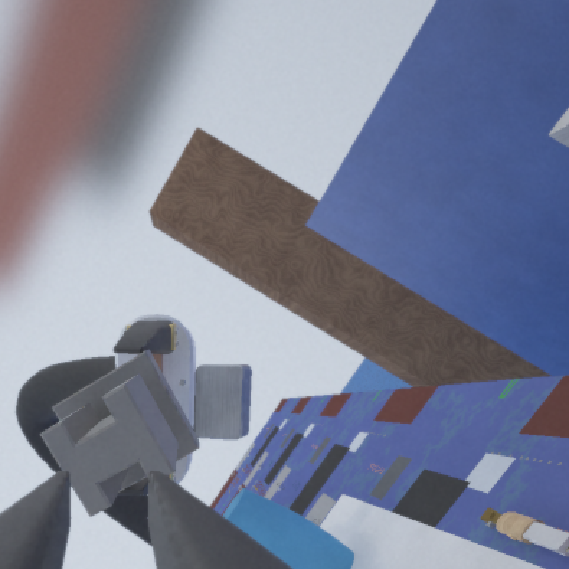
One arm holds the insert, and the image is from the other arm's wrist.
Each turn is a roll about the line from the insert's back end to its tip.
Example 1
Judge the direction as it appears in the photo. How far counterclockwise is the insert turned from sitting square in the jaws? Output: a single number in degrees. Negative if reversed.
30

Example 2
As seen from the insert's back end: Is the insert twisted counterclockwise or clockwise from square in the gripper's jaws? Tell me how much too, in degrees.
30° clockwise
